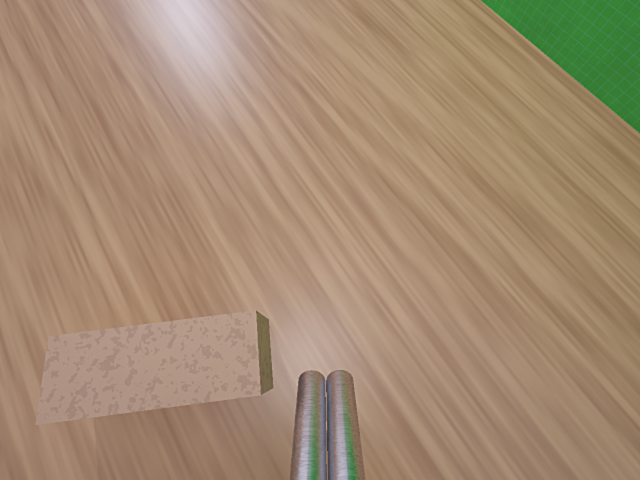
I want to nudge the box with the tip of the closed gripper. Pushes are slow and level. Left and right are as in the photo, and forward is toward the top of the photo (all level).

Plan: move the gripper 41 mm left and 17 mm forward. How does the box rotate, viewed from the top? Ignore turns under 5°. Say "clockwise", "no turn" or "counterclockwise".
counterclockwise

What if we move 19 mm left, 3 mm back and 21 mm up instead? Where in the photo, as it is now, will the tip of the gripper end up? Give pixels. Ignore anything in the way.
(260, 400)
